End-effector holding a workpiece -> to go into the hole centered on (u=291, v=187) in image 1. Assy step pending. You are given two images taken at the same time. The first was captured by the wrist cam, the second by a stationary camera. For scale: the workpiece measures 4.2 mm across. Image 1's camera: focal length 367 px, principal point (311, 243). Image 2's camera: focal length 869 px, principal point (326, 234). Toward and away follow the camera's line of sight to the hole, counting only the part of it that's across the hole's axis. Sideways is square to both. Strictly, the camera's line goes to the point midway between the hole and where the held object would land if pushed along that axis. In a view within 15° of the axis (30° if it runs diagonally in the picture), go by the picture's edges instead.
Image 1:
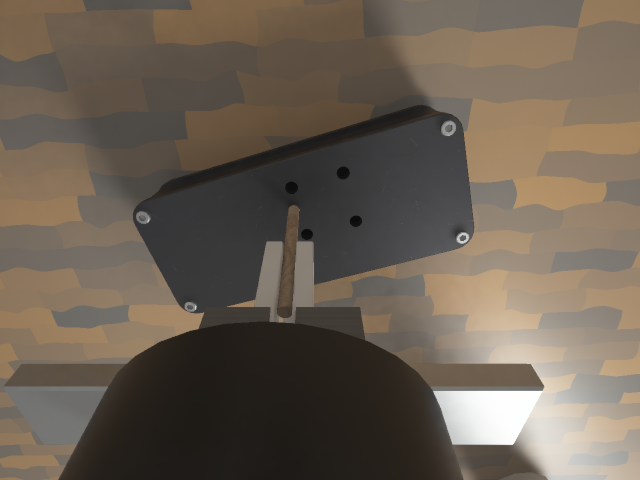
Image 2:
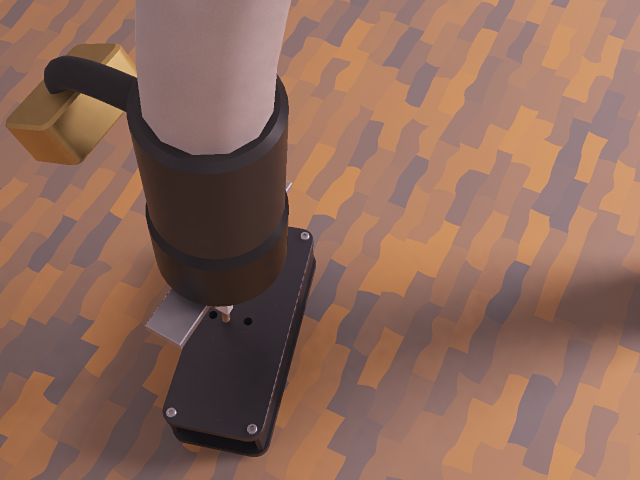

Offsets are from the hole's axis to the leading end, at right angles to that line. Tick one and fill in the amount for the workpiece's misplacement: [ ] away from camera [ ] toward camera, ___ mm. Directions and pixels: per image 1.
Away from camera, 8.1 mm
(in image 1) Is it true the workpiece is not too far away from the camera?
No
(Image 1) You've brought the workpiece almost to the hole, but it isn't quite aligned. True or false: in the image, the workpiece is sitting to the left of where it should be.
False
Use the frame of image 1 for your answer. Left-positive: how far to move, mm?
2.1 mm
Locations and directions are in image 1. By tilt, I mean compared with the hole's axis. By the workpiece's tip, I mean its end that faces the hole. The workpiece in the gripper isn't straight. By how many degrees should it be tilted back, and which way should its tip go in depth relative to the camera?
7°, tip away from the camera
